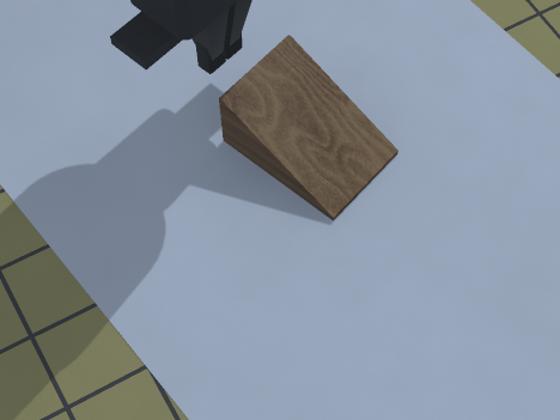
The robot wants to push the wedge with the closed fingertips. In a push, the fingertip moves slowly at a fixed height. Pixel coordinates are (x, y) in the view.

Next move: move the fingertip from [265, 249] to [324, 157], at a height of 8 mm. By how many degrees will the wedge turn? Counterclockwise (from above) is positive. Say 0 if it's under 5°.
36
